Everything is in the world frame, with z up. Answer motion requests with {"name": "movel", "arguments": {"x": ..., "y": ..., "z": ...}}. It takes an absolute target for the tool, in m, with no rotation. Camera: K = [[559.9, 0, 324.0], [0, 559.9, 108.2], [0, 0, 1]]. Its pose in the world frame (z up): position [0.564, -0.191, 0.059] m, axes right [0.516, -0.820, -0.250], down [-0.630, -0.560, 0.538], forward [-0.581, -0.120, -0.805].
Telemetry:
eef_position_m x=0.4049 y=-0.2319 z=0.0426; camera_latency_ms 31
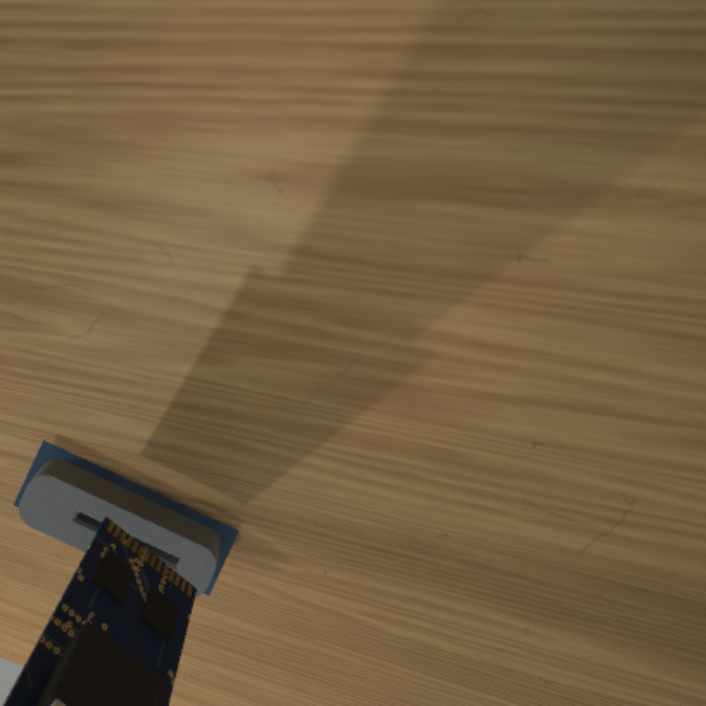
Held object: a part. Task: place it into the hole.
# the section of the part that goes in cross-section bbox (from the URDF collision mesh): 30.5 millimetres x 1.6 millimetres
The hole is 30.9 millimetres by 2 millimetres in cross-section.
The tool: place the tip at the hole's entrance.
{"name": "movel", "arguments": {"x": 0.3947, "y": -0.2269, "z": 0.0398}}
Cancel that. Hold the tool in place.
{"name": "movel", "arguments": {"x": 0.4049, "y": -0.2319, "z": 0.0426}}
